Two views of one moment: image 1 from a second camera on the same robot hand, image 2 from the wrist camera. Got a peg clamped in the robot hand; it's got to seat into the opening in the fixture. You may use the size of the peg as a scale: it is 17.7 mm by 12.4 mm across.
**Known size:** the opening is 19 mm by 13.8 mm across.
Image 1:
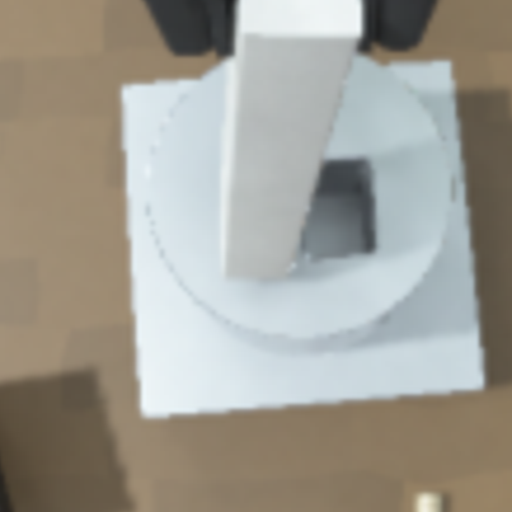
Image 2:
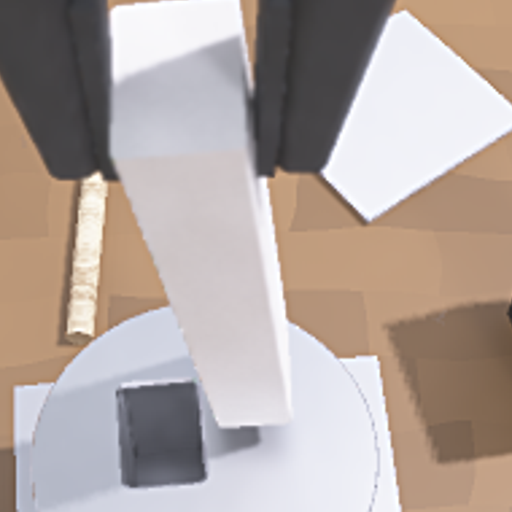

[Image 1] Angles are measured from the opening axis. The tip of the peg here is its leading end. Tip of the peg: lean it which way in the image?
Right
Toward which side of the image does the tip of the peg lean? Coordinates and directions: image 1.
Left
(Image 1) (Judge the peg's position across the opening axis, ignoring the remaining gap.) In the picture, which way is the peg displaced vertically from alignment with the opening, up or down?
Down
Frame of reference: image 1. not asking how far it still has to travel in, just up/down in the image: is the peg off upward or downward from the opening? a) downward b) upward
a
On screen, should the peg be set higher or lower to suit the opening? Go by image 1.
higher
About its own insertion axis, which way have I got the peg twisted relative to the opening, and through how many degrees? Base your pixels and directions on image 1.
Clockwise, through 3 degrees.
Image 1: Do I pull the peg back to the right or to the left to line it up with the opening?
right
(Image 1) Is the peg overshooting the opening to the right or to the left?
left
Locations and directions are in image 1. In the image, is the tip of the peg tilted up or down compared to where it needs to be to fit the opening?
down
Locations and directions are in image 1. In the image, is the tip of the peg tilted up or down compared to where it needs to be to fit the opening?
down
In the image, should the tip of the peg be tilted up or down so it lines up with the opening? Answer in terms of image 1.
up
